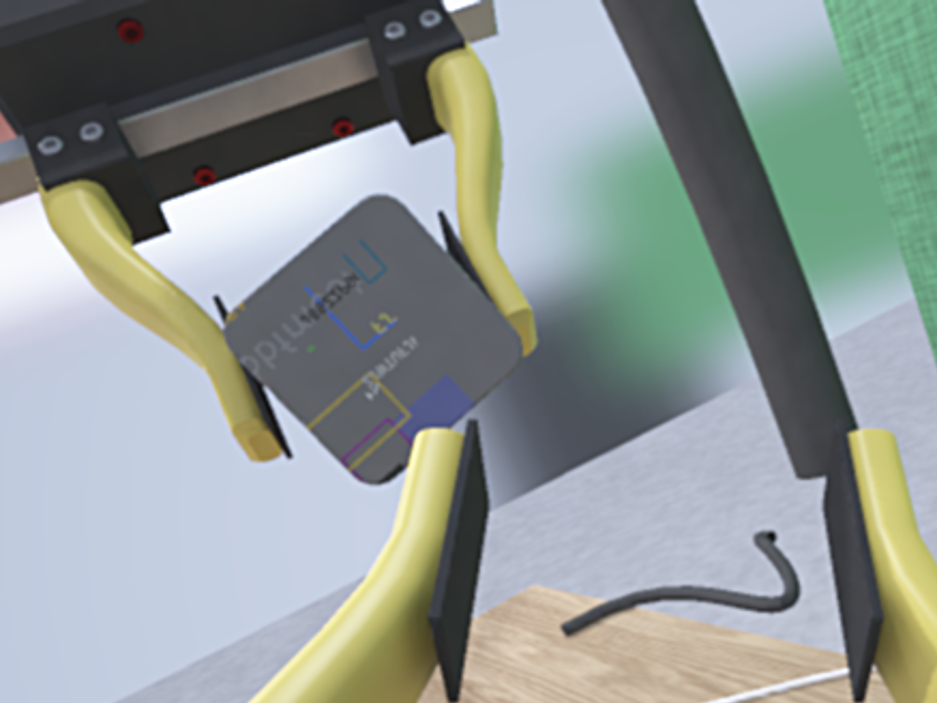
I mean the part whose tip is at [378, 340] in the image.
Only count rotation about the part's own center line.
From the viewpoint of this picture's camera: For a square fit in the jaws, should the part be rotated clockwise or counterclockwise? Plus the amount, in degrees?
Clockwise, 19 deg
